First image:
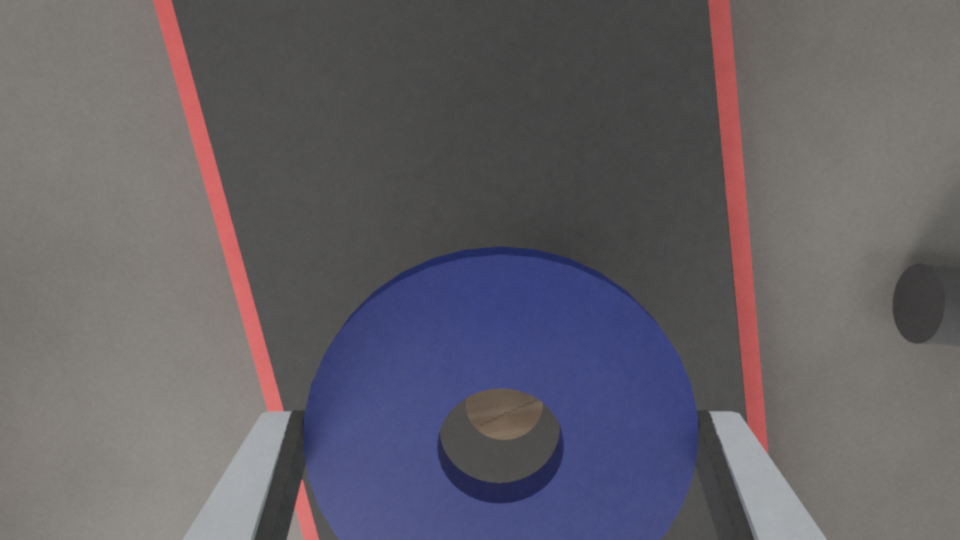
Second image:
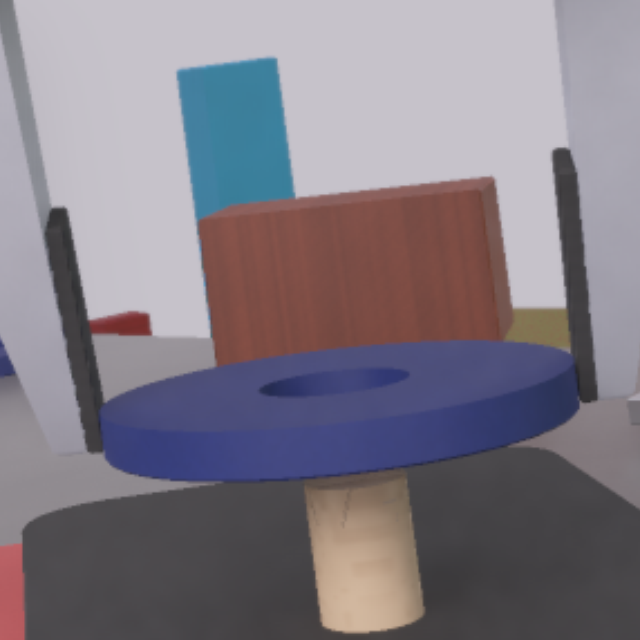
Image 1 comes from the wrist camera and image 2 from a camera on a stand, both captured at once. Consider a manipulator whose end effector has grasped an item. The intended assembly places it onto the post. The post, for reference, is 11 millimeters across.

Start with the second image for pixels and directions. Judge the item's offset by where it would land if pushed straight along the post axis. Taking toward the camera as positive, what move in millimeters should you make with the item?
-0.9 mm
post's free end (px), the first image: x=504, y=405
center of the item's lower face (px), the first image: x=499, y=429
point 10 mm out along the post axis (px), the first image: x=506, y=439
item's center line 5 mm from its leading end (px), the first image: x=500, y=447
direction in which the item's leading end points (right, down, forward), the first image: [0.00, -0.24, 0.97]
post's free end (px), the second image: x=354, y=477
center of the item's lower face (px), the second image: x=340, y=429
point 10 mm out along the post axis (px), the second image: x=342, y=384
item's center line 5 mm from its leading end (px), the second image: x=334, y=382
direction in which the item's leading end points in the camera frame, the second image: [0.12, 0.99, -0.03]
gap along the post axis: 5.5 mm
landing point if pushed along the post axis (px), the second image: x=346, y=480
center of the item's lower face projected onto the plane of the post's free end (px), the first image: x=498, y=410

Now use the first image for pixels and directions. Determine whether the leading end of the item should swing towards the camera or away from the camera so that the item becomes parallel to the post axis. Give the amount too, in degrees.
0 deg
